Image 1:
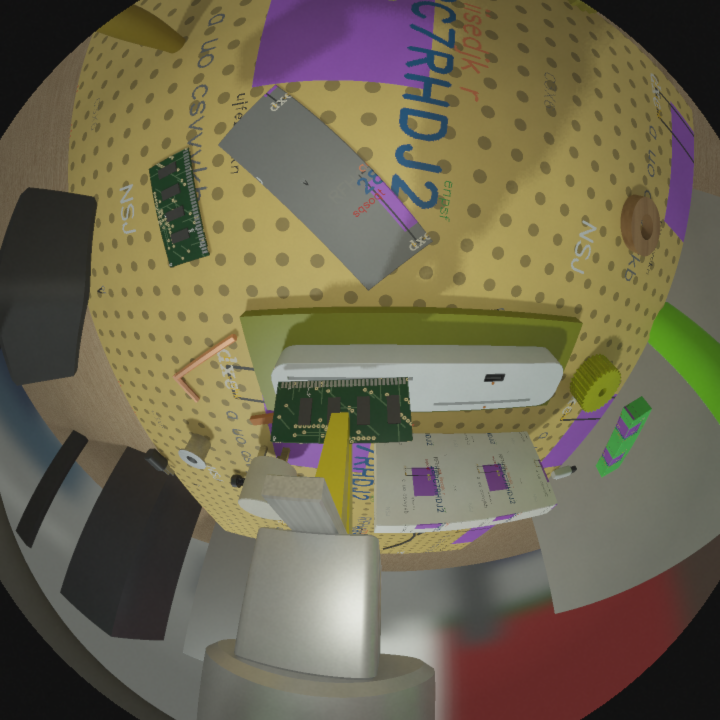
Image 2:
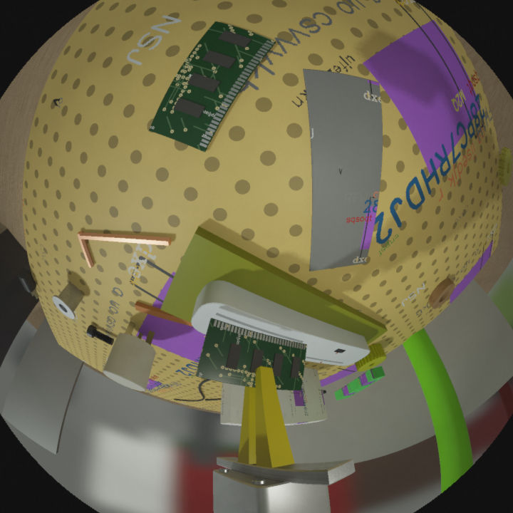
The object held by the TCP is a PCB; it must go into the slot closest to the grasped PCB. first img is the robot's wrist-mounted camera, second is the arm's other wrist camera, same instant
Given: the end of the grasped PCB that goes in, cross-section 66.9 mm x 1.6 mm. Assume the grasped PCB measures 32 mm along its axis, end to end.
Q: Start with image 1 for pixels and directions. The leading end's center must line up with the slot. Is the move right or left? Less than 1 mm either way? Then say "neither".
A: right

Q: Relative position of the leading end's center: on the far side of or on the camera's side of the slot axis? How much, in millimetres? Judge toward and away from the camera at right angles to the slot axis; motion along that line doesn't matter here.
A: 3 mm to the camera's side

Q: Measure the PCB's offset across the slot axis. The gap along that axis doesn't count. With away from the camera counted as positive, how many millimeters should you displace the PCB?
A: 3 mm

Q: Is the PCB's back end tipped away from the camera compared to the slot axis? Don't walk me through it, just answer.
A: yes

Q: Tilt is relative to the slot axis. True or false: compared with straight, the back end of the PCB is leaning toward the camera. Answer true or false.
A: false

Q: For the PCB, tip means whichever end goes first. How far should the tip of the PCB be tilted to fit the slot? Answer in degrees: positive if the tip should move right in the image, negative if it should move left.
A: +5°

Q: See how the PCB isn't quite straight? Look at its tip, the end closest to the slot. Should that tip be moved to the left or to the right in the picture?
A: Right

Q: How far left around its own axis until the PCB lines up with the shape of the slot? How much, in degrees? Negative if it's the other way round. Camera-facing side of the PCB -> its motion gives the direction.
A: -4

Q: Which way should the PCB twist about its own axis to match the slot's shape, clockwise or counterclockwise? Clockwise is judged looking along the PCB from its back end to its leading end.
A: clockwise
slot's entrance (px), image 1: (349, 378)
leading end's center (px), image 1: (340, 380)
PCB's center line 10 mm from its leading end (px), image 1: (340, 398)
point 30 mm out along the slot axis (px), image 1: (344, 421)
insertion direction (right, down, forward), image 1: [0.03, -0.57, 0.82]
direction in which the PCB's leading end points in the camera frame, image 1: [0.00, -0.86, 0.51]
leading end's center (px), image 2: (264, 334)
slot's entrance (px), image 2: (265, 331)
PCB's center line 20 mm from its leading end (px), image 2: (258, 367)
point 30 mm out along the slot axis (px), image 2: (268, 375)
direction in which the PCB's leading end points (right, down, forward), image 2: [0.18, -0.81, 0.56]
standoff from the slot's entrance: 6 mm
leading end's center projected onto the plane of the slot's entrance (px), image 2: (263, 326)
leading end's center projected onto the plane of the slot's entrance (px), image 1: (341, 373)

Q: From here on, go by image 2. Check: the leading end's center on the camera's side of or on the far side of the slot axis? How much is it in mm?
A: 5 mm to the camera's side
